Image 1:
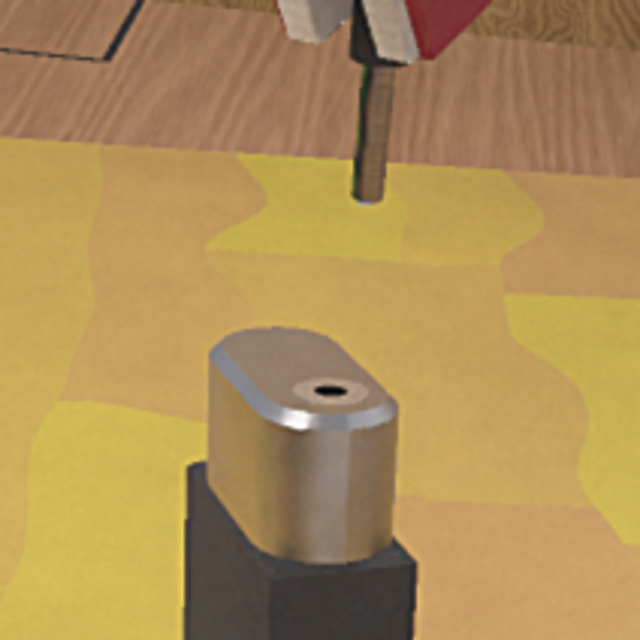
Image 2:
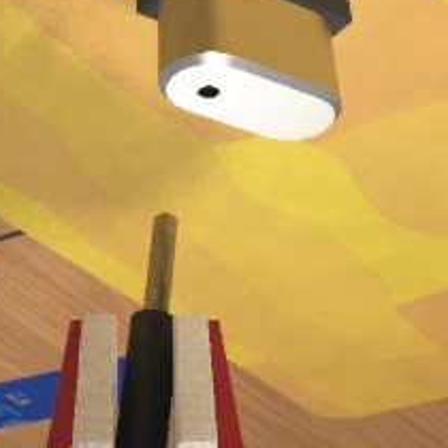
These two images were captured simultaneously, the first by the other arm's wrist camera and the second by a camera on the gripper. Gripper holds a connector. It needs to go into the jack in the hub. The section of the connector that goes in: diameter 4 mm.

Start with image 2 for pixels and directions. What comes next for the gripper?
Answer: Tilt the connector's rear end 6.3 degrees right and 4.5 degrees away from the camera, pivoting on its leading end. Shift the connector 8 mm right and 5 mm away from the camera. Then guide it straight in.
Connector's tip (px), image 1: (366, 201)
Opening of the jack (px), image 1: (330, 391)
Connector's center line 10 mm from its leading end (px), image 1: (373, 122)
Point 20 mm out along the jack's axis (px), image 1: (336, 241)
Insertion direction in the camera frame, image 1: [-0.05, 0.94, 0.34]
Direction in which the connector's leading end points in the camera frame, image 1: [-0.09, 0.89, 0.46]
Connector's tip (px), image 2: (166, 217)
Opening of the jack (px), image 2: (208, 91)
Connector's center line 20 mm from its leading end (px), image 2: (153, 333)
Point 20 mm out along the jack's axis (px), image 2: (213, 189)
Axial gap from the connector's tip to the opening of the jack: 28 mm
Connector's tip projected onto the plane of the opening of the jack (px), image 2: (164, 76)
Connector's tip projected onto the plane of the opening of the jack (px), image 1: (356, 417)
